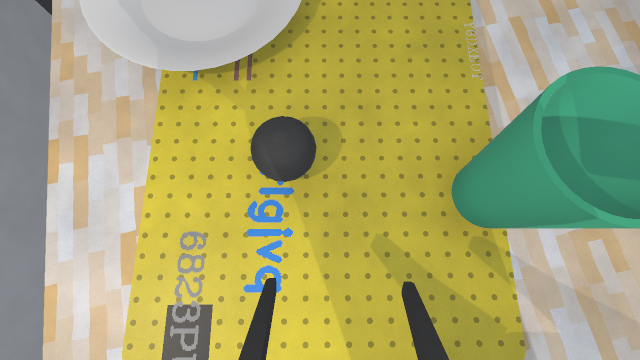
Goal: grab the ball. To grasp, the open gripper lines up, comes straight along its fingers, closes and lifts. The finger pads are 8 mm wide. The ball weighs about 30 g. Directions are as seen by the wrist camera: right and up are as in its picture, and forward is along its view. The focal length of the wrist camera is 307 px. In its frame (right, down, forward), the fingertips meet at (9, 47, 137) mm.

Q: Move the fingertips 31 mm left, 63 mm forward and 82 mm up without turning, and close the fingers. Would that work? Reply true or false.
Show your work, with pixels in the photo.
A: Open fingertips: (241, 124) and (328, 126)
Their height above the table: 44 mm
Way in: clear.
The fingers overlap it by 6 mm from their tips.
They meet a corner or a slope.
That's too steep for friction to hold.
Answer: false

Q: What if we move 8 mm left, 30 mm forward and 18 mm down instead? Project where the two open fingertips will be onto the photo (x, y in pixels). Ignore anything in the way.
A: (269, 297) and (373, 300)

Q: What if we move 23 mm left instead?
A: (224, 283) and (350, 286)

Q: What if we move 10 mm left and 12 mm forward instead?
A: (258, 275) and (375, 278)
